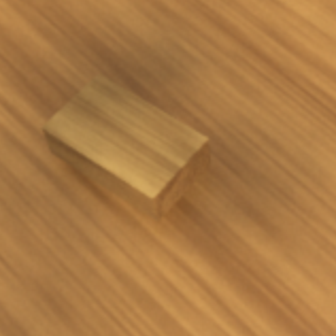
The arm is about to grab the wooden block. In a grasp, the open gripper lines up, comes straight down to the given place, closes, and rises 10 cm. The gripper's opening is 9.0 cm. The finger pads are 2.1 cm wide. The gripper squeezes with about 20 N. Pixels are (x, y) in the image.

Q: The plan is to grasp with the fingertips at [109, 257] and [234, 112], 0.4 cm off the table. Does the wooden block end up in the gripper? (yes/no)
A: yes
